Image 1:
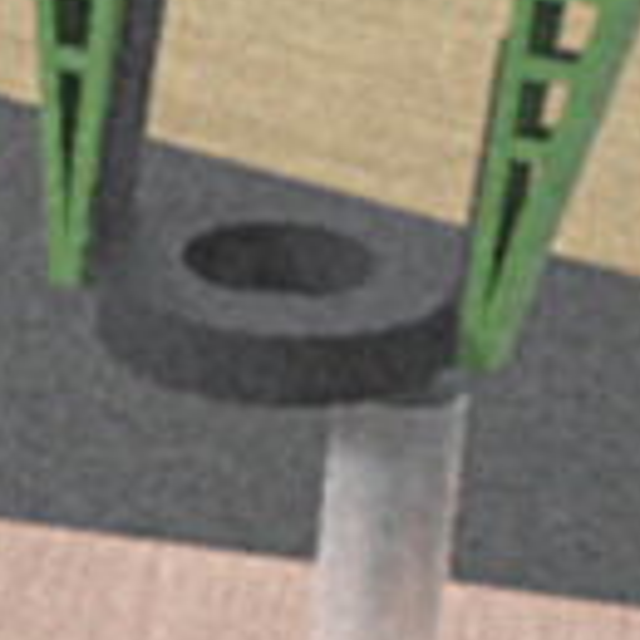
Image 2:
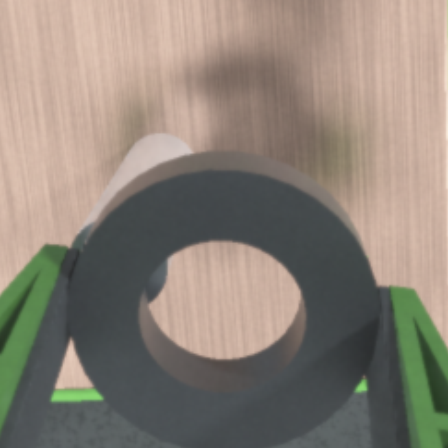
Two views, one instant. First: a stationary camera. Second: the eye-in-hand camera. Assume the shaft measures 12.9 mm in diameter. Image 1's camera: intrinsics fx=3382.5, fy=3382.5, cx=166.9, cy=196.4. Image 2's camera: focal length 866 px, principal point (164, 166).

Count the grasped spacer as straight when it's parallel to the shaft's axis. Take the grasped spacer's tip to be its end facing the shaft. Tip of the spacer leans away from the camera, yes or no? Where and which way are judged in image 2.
No
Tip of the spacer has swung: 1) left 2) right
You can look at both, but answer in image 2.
1
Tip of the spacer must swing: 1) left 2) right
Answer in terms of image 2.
2
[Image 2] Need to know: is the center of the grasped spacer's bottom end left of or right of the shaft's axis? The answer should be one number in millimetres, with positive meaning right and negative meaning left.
13.5
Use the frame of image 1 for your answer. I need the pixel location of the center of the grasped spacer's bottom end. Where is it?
(274, 331)
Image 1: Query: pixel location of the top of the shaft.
(402, 377)
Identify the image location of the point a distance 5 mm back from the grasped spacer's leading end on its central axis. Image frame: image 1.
(277, 285)
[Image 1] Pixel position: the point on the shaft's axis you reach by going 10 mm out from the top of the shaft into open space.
(412, 286)
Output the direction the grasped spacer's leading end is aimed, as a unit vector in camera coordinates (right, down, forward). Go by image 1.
[-0.05, 0.92, 0.38]
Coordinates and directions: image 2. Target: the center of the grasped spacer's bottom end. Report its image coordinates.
(222, 289)
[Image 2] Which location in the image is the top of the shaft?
(117, 265)
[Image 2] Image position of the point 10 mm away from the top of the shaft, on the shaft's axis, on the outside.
(103, 297)
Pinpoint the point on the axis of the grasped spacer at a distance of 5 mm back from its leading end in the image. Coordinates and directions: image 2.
(222, 308)
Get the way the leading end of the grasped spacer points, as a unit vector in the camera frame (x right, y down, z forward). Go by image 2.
[0.08, -0.29, 0.95]
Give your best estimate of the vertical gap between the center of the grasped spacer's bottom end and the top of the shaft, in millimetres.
1.5 mm
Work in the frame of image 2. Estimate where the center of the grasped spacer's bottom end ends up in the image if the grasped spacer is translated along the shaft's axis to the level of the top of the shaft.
(223, 285)
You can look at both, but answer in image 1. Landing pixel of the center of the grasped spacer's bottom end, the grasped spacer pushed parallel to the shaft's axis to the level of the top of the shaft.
(273, 345)
